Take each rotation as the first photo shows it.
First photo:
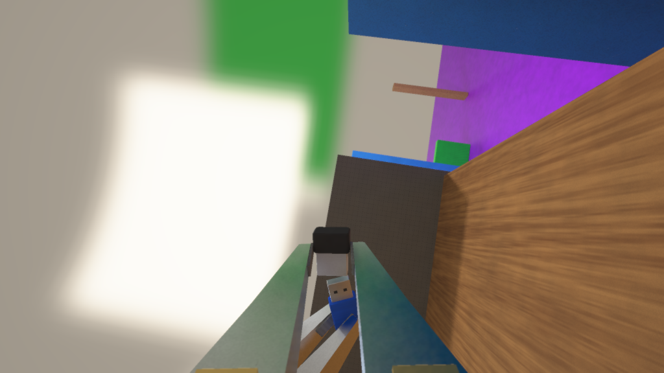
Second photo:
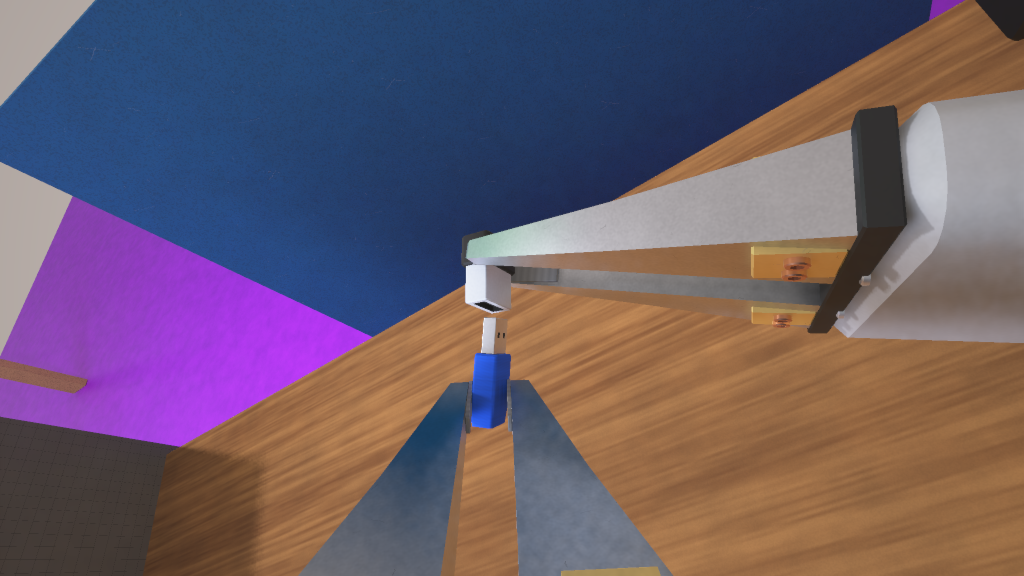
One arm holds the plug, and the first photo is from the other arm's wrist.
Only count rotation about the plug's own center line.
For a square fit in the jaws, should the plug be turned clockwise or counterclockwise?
counterclockwise
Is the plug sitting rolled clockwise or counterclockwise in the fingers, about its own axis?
clockwise
